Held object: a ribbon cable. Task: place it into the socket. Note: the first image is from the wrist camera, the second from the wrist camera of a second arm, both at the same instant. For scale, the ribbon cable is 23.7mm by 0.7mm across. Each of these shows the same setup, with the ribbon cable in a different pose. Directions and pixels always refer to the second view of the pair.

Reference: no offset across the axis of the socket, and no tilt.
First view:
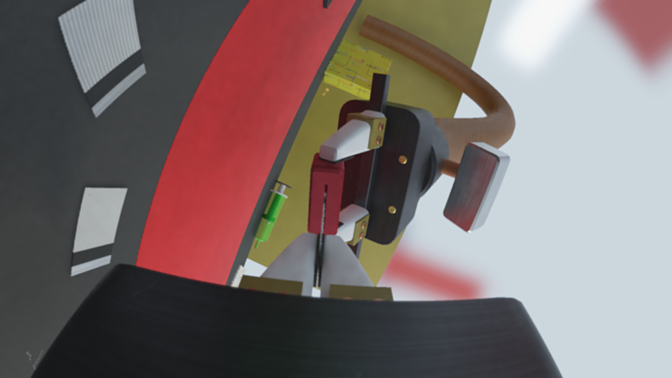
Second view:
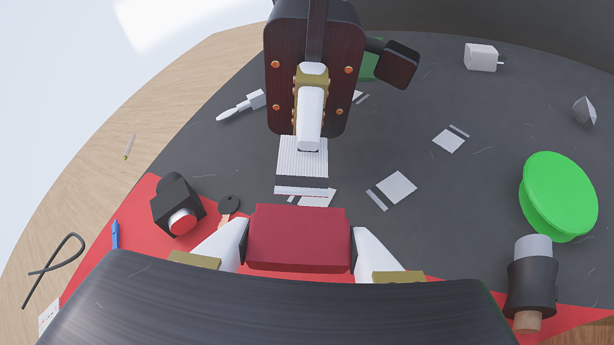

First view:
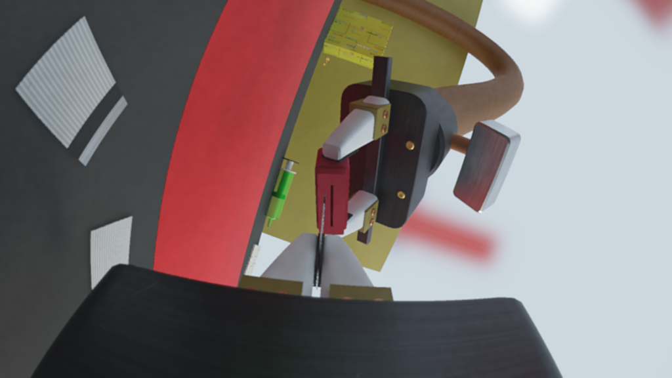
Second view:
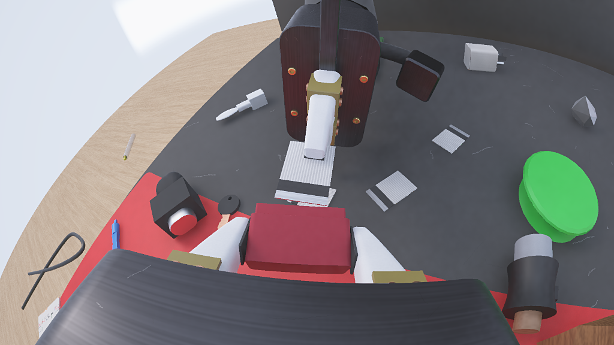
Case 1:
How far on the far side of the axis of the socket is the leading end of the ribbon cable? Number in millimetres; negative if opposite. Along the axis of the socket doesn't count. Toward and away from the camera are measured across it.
+3.6
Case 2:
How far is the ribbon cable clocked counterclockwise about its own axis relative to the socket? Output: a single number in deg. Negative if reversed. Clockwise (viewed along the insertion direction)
-4
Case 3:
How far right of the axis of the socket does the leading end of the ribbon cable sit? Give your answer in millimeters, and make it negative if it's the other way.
-0.2
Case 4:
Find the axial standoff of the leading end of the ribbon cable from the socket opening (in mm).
6.9 mm
